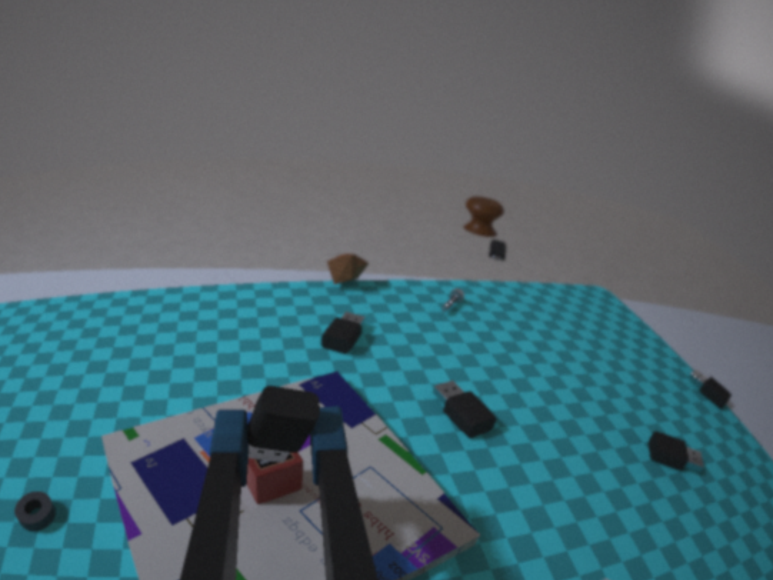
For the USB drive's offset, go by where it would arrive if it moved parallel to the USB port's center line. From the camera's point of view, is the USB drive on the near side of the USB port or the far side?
The near side.

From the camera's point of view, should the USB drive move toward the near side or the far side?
Toward the far side.

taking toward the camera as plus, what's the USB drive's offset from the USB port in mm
+7 mm

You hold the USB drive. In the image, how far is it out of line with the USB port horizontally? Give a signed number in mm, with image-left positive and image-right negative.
+3 mm

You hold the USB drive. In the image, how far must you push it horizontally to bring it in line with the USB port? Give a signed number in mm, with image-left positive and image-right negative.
-3 mm

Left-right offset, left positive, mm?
3 mm

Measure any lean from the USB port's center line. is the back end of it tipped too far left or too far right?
right

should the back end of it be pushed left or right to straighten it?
left

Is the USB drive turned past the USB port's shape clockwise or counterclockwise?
clockwise

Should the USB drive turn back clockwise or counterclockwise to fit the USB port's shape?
counterclockwise

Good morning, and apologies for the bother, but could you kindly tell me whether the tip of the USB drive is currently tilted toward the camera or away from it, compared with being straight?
Away
